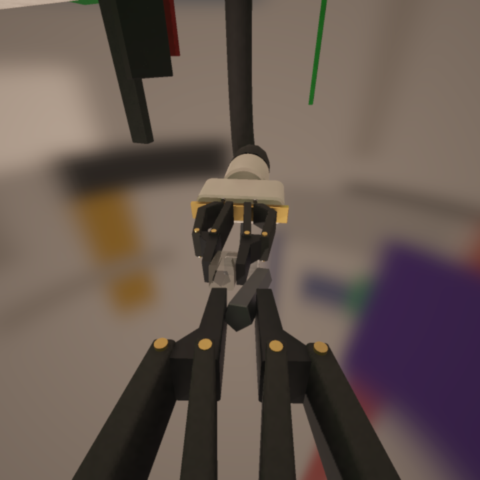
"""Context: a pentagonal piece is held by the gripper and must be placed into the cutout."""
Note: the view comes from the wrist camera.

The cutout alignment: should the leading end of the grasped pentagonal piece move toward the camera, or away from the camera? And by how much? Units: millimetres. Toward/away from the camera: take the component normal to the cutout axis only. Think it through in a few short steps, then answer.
Tip at (262, 275), cutout at (221, 278)
Gap along the axis ≈ 1.6 mm
Pushed straight in, it lands at (262, 274)
Its miss has a component of 13.8 px toward the camera
Scale that way ≈ 1.24 px/mm
Offset = 13.8 / 1.24 = 11.1 mm
=> away, 11.1 mm
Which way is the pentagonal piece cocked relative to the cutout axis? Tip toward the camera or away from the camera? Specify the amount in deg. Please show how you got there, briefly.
If it were straight, the pentagonal piece would be seen about 26° from end-on
It's seen about 18° from end-on
Its back end leans 26 - 18 = 8° toward the camera, so its tip points away from the camera
=> away, 8°
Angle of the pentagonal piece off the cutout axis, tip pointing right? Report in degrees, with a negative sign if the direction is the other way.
10
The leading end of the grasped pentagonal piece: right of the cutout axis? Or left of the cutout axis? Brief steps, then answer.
Tip at (262, 275), cutout at (221, 278)
Gap along the axis ≈ 1.6 mm
Pushed straight in, it lands at (262, 274)
Its miss has a component of 39.5 px right
Scale that way ≈ 1.38 px/mm
Offset = 39.5 / 1.38 = 28.6 mm
=> right
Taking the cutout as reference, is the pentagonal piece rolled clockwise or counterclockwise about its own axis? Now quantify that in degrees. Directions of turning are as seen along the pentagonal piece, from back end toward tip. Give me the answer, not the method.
0°
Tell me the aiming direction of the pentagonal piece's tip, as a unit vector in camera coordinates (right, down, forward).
[0.25, -0.12, 0.96]
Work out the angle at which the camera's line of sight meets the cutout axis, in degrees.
29°
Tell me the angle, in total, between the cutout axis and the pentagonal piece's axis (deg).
13°
